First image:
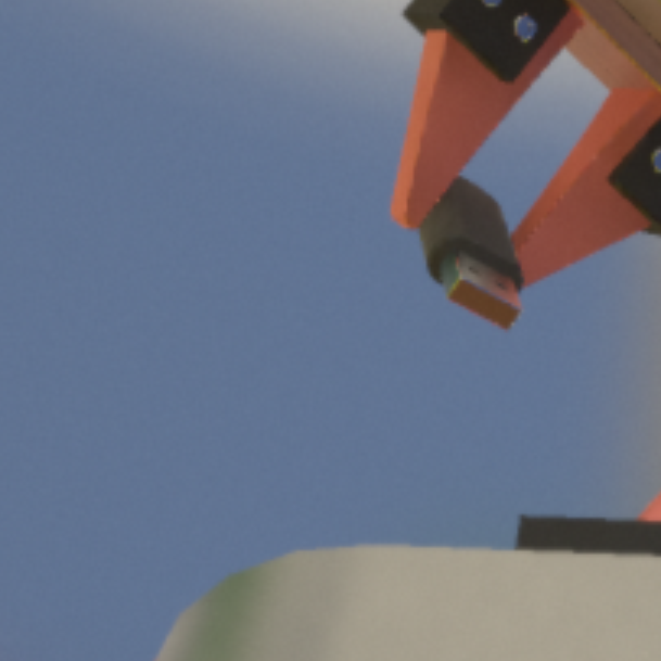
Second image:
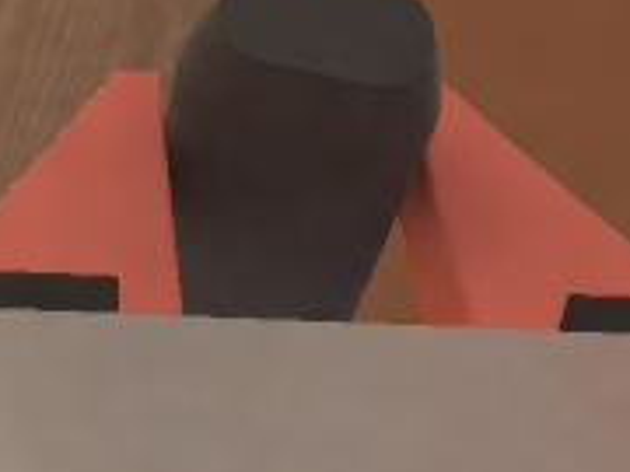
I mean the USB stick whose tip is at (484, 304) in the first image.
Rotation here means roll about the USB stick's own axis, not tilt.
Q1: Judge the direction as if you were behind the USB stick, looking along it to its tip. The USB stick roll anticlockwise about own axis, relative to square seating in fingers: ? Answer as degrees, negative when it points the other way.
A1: -11.7
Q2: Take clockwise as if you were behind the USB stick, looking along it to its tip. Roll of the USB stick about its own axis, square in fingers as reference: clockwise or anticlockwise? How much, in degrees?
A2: clockwise, 11.7°
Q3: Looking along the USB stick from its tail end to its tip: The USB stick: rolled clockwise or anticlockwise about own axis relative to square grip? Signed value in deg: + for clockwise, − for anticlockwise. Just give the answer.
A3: 11.7
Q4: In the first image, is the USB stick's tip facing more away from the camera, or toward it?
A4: toward
